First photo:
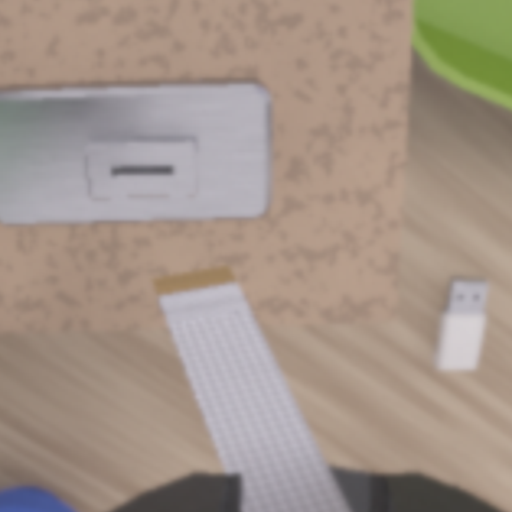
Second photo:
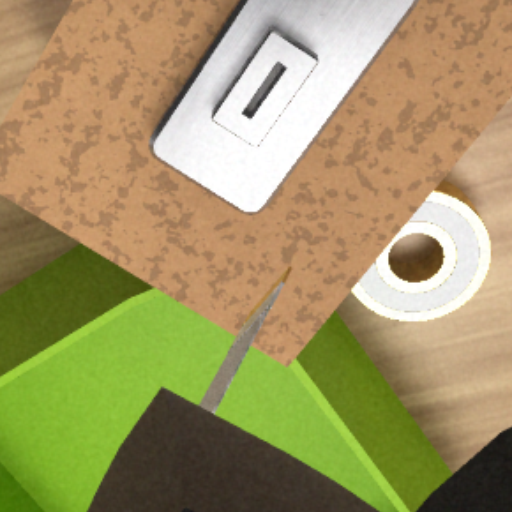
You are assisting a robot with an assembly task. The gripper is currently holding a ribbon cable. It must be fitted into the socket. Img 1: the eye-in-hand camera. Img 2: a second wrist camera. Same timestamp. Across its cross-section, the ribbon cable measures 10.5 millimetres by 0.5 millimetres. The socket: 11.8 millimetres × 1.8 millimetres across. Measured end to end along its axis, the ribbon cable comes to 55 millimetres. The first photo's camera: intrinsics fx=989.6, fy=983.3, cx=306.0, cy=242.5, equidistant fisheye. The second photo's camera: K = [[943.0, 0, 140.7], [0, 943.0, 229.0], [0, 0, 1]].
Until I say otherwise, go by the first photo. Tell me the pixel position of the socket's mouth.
(141, 171)
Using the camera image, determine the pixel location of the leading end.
(190, 273)
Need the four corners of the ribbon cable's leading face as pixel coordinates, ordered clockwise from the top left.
(151, 278), (228, 264), (228, 267), (151, 281)
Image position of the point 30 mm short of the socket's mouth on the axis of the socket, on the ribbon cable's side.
(130, 235)
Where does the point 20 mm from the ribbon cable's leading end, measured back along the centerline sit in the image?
(233, 371)
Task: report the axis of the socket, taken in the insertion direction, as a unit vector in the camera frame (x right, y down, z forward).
[-0.09, -0.42, 0.90]
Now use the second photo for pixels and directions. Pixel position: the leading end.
(270, 290)
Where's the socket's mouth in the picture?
(264, 90)
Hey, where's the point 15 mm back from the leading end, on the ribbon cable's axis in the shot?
(237, 352)
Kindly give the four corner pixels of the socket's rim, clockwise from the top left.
(277, 63), (285, 68), (250, 118), (242, 113)
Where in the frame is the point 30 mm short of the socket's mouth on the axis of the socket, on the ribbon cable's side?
(265, 138)
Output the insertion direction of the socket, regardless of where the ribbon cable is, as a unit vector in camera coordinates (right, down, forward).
[0.11, -0.39, 0.91]
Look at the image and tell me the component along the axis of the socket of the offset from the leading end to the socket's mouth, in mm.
59.5
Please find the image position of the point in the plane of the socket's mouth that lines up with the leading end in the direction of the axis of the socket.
(265, 154)
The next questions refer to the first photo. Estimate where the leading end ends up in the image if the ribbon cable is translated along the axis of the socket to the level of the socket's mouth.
(195, 132)
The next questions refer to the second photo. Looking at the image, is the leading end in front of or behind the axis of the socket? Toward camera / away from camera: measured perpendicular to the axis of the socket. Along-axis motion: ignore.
behind
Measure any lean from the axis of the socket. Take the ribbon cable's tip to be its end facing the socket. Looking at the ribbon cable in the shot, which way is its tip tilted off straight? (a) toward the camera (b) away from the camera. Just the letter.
a
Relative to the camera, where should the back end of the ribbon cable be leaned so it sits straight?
Toward the camera
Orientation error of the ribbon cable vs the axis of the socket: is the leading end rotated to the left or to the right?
right
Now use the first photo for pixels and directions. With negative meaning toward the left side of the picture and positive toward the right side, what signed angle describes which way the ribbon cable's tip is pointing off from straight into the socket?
-16°
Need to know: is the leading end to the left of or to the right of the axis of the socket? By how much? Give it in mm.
9.3 mm right
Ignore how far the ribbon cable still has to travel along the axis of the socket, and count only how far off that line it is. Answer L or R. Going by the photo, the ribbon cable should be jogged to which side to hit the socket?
L
